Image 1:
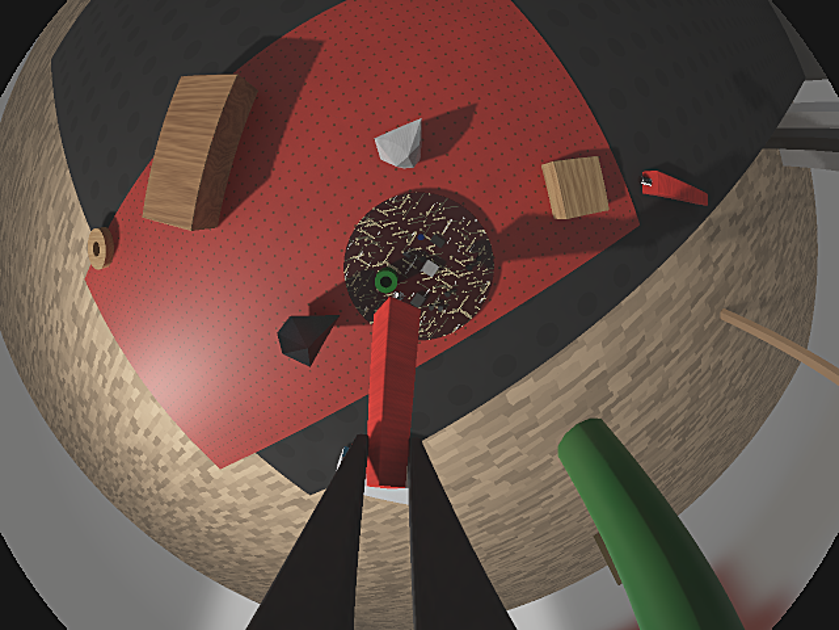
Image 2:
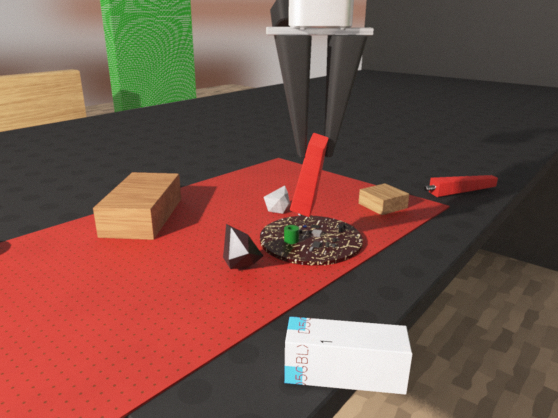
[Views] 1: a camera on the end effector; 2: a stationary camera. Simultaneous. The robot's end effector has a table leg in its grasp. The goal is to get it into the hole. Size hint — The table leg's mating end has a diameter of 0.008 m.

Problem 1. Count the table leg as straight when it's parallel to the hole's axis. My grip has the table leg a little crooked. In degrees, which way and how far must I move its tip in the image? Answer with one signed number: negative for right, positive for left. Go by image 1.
4°
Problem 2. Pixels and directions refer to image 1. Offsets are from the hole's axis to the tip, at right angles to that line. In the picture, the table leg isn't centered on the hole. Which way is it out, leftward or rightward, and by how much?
Rightward, 9.3 mm
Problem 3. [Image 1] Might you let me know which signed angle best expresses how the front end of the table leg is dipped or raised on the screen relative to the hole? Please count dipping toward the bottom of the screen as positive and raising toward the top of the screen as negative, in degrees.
-33°
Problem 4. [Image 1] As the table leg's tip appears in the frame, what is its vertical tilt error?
Tip tilted up
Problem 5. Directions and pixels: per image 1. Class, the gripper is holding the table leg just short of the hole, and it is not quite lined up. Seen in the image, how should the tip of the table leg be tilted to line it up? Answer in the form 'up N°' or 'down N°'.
down 33°
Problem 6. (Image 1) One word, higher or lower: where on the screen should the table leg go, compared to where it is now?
higher
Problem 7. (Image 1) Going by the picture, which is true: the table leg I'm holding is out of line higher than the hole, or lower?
lower
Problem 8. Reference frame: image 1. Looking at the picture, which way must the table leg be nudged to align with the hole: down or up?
Up
